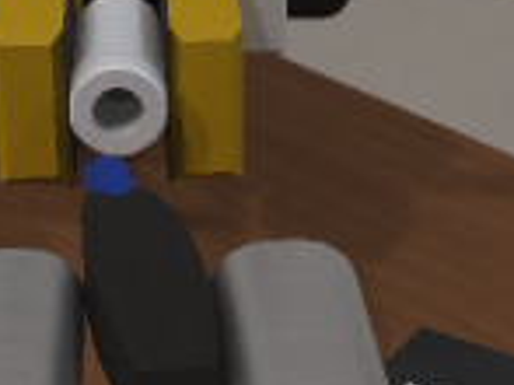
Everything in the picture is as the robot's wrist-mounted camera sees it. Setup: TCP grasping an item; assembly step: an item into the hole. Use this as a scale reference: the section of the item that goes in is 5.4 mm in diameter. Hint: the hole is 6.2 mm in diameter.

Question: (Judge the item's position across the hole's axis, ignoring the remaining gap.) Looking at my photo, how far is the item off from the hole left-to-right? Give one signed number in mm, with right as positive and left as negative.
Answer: -1.2 mm
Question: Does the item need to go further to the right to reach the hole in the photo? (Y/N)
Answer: Y
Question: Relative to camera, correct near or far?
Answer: Near
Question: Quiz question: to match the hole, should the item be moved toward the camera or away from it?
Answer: Toward it
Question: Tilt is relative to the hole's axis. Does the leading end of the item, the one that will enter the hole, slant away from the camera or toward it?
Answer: away
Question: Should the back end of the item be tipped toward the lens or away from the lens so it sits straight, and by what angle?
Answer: Away from the lens, 6.8°
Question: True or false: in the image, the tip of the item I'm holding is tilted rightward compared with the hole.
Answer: False
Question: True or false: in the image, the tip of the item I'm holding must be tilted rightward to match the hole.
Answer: True
